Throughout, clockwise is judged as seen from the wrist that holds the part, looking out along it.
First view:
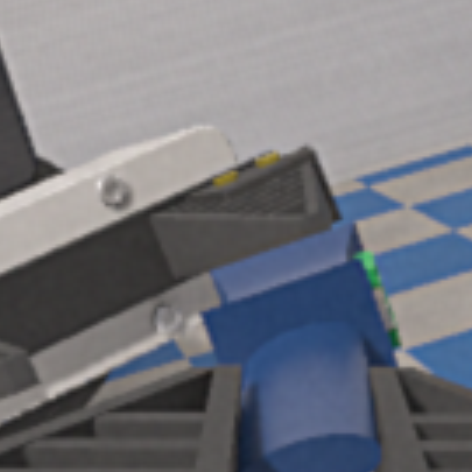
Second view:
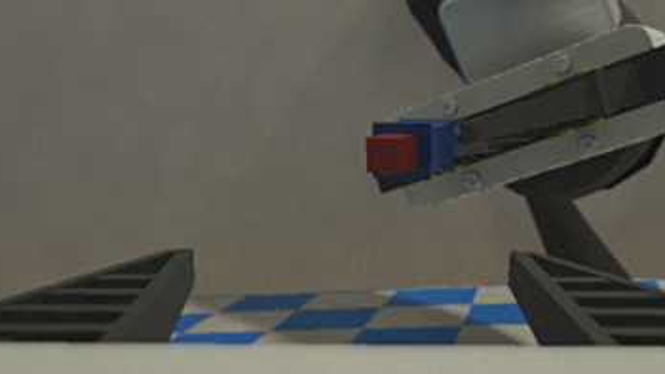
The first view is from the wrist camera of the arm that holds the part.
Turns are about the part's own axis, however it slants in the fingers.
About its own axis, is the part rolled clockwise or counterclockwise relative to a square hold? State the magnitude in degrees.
counterclockwise, 20°
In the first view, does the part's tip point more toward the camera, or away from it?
away
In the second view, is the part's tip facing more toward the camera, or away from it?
toward
